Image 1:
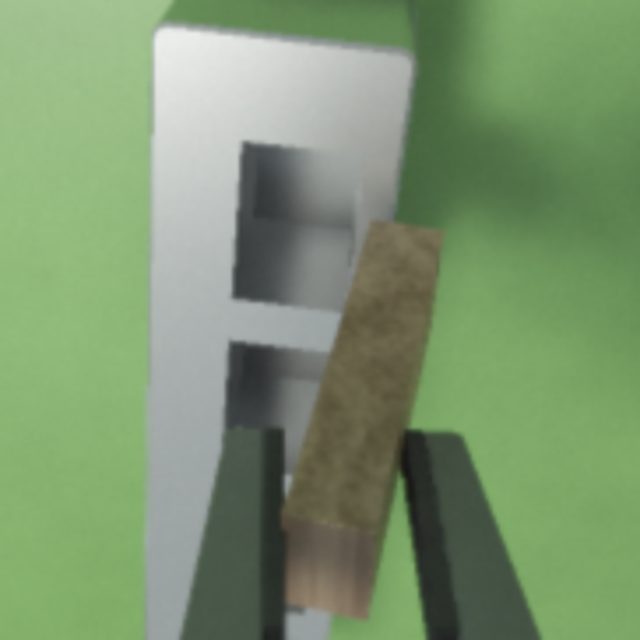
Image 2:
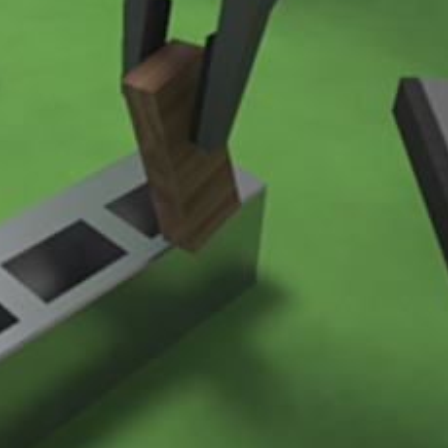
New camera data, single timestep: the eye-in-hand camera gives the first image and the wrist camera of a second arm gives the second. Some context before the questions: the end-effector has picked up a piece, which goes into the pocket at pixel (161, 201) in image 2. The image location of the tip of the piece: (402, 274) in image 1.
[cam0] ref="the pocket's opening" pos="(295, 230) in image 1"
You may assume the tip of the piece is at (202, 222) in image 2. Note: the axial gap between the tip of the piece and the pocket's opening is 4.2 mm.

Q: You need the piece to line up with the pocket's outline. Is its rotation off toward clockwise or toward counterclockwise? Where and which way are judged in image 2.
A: It's off toward counterclockwise.

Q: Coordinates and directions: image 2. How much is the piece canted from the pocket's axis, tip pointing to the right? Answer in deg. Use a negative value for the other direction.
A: 15.0

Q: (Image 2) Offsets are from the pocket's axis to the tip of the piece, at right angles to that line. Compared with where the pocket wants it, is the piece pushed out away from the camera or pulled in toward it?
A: Pulled in

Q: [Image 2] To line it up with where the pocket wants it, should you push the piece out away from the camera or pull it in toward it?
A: Push out

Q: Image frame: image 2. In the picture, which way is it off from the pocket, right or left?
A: right

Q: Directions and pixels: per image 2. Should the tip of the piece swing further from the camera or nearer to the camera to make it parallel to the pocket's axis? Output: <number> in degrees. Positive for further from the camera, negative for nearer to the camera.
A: -5.7

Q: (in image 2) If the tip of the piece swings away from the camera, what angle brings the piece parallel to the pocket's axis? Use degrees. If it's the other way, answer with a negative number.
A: -5.7
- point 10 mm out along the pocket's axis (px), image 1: (288, 265)
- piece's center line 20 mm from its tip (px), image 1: (376, 378)
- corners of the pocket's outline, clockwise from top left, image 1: (240, 140), (365, 155), (344, 313), (230, 299)
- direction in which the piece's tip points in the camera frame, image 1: [0.25, -0.68, 0.69]
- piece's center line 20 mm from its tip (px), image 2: (187, 160)
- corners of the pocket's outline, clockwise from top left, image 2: (102, 206), (171, 167), (219, 196), (151, 239)
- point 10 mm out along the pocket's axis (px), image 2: (164, 170)
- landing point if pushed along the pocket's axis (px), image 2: (201, 236)
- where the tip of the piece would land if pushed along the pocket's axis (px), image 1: (402, 259)

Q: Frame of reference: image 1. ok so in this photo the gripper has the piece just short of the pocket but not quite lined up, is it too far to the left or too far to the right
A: too far to the right
